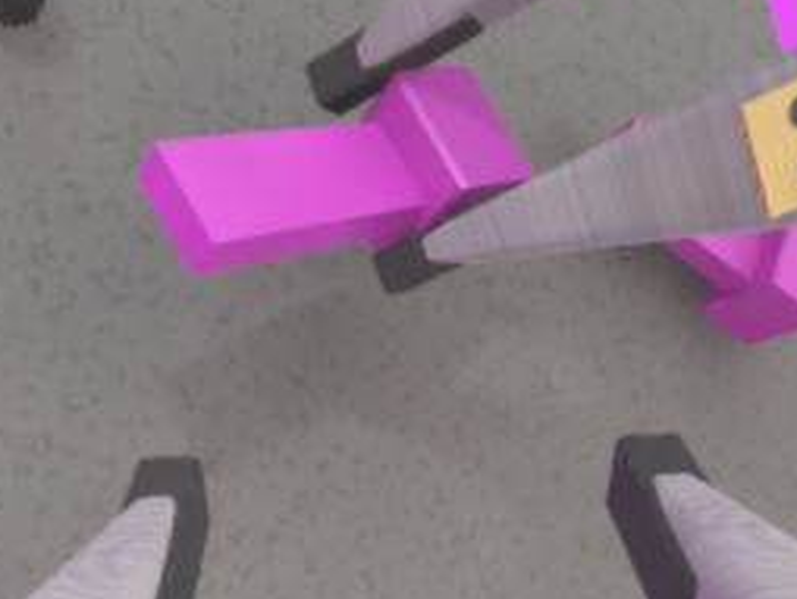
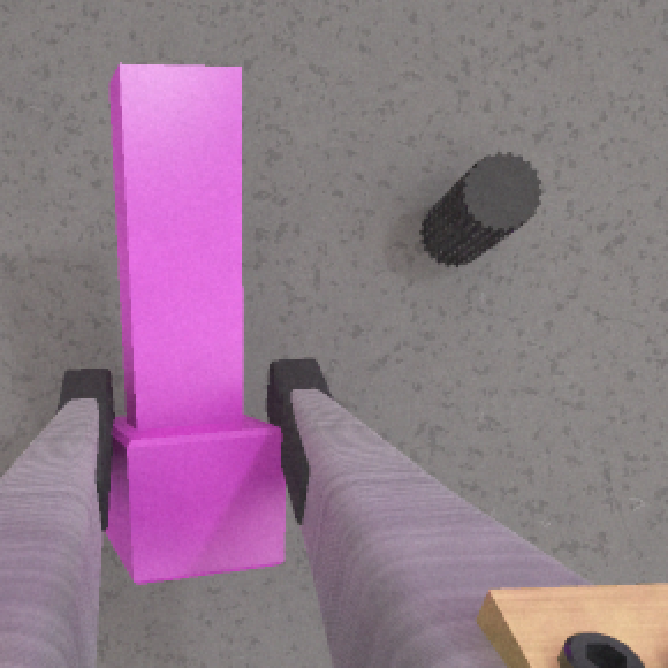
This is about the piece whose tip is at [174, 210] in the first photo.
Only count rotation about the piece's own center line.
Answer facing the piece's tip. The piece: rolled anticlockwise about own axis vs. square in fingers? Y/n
Yes

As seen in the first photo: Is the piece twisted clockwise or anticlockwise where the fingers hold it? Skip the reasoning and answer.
Anticlockwise

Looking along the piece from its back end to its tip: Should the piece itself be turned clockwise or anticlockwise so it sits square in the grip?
Anticlockwise

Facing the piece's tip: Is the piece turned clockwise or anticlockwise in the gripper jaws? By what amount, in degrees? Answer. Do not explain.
14.8° anticlockwise
